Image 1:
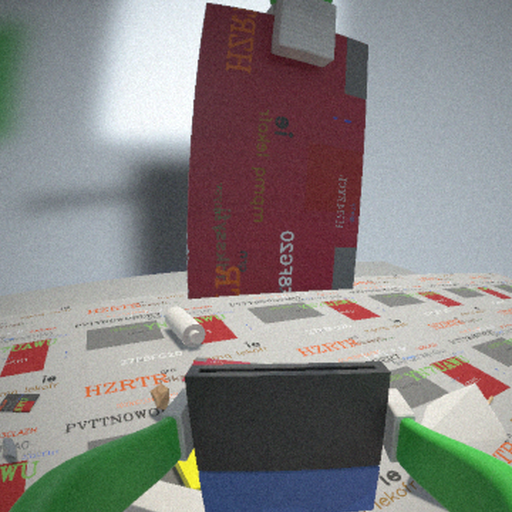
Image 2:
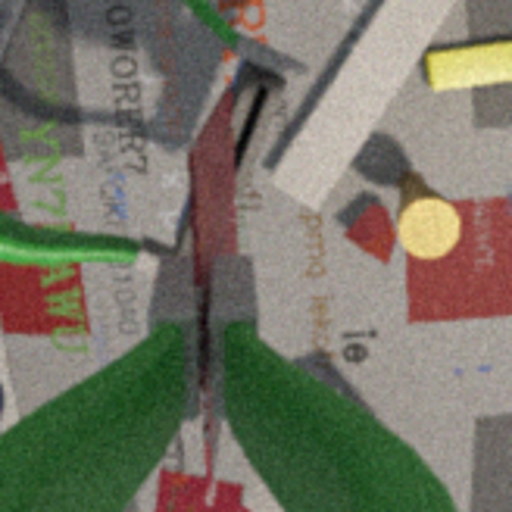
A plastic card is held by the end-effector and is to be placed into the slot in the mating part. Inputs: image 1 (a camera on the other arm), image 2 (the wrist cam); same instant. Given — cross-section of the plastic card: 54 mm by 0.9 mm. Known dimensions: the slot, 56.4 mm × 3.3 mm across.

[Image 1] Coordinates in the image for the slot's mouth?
(288, 369)

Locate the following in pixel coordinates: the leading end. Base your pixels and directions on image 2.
(234, 191)

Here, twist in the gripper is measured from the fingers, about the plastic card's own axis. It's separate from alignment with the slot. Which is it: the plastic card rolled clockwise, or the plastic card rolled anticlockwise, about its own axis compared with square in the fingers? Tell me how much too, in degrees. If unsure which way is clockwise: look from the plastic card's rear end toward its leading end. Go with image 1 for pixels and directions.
Anticlockwise, 1.5°

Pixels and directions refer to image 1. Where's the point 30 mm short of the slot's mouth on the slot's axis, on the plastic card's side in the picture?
(287, 273)

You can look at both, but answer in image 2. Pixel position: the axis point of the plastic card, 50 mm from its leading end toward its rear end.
(219, 256)

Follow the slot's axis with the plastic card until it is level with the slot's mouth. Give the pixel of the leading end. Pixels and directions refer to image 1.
(279, 369)

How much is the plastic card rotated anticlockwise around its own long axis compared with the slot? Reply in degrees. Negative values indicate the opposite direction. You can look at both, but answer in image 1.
23.6

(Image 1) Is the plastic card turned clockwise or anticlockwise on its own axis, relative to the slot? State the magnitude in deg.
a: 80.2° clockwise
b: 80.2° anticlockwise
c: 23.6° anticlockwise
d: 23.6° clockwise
c

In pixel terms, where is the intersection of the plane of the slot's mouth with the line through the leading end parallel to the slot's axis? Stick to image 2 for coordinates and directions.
(230, 171)

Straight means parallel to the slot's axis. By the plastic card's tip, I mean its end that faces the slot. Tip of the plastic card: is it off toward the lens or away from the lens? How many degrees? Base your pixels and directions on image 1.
Away from the lens, 4.6°

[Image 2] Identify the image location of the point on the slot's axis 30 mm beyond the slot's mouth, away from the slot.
(231, 207)

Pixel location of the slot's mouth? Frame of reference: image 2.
(227, 180)

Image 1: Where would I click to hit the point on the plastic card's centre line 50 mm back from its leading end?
(287, 124)

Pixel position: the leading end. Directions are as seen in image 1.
(278, 292)

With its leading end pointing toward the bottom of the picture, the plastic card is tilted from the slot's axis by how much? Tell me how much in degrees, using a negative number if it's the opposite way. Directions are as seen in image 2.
-0.9
